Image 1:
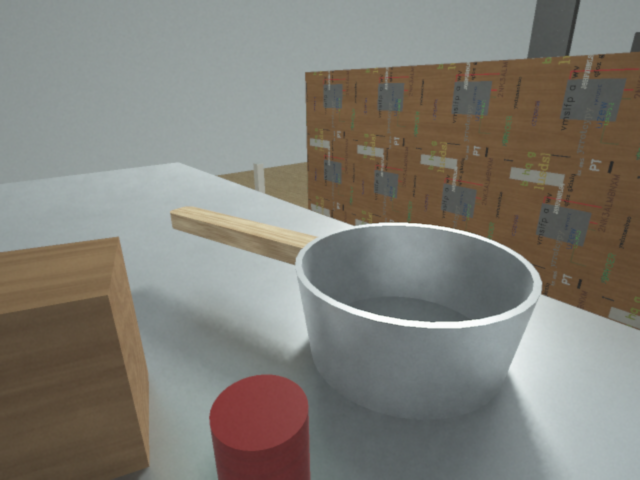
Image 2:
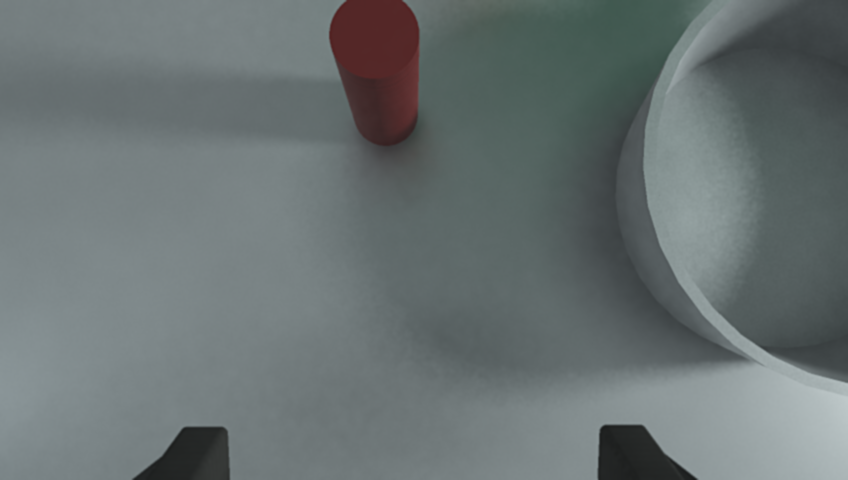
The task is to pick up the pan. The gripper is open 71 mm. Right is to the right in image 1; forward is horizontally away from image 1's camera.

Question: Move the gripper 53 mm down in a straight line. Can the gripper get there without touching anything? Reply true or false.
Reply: true
